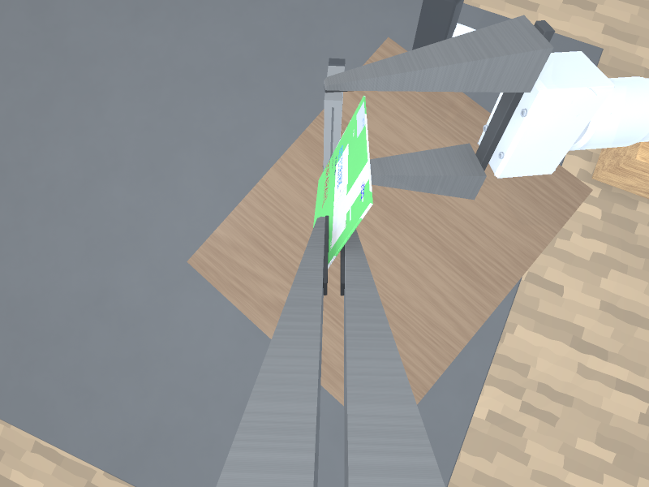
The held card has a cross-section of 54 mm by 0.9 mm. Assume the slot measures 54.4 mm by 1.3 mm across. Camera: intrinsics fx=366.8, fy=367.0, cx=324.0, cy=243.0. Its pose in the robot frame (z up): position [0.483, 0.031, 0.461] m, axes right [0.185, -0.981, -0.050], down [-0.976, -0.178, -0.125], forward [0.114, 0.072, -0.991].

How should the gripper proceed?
Swing the held card's rear end 12° farther from the camera, pivoting on its tip. Turn it 23° counterclockwise, as seen from its rear end. Move the held card 5 mm left and 26 mm farther from the camera. Then push it straight in.
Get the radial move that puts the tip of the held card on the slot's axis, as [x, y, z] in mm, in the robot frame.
[-12.4, 4.4, -22.3]
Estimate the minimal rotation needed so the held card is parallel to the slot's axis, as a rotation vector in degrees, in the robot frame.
[1, -12, -1]
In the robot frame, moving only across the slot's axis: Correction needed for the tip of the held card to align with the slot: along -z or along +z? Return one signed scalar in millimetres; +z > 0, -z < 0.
-22
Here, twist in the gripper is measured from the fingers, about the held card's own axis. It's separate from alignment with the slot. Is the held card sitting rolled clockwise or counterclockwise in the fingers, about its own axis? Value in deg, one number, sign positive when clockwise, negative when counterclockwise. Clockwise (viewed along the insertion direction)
25
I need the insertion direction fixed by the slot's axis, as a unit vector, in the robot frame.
[0.88, 0.12, -0.46]
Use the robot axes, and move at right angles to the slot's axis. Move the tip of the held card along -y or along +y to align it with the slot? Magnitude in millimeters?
4 mm +y
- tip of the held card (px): [339, 141]
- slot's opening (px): [331, 145]
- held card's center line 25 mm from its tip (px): [338, 167]
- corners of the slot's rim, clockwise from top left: [331, 108], [334, 109], [331, 175], [329, 175]
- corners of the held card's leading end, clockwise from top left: [362, 97], [363, 98], [320, 178], [319, 178]
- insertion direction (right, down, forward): [0.07, -0.82, 0.57]
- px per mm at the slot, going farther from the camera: 1.3
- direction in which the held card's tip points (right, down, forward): [0.05, -0.69, 0.73]
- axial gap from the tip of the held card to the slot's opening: 27 mm
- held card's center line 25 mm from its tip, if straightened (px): [337, 175]
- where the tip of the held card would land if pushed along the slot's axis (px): [342, 110]
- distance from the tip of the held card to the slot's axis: 26 mm
